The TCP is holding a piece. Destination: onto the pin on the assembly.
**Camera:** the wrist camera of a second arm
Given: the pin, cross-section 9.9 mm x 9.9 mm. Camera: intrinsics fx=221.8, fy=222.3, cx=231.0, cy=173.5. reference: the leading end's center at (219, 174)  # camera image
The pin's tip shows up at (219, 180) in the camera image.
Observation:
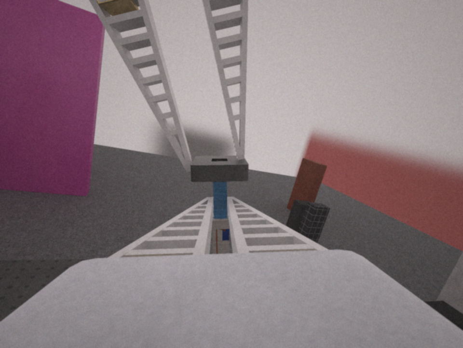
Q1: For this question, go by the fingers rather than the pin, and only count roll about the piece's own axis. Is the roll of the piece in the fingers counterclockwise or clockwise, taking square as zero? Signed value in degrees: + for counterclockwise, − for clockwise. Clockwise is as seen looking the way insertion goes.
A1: 0
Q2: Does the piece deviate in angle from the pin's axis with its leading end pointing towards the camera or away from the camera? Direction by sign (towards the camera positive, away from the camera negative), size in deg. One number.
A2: 0
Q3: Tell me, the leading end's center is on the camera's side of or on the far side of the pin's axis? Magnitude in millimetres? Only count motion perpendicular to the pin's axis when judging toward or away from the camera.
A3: Hard to tell from this view: somewhere between 10.0 mm to the camera's side and 2.0 mm to the far side. I'd look again from closer, or from another side.
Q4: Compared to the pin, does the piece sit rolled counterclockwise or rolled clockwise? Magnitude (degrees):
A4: 0°
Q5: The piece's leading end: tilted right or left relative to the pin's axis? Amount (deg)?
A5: 0°
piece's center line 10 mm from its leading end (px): (219, 161)
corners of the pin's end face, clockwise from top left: (213, 178), (226, 178), (226, 182), (212, 182)
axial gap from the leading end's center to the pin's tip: 4.4 mm
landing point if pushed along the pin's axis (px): (219, 180)
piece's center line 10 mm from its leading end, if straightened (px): (219, 161)
